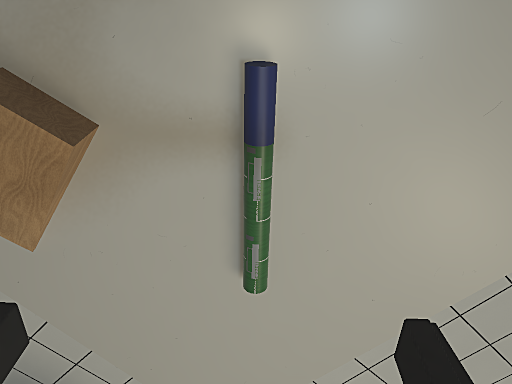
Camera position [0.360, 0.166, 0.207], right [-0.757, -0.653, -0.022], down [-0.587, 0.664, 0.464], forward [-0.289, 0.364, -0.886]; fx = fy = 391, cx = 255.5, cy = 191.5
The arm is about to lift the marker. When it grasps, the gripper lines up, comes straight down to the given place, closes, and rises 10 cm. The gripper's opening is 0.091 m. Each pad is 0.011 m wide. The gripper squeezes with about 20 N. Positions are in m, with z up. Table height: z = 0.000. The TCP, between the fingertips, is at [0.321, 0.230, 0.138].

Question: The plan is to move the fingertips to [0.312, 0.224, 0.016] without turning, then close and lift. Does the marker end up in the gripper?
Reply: No
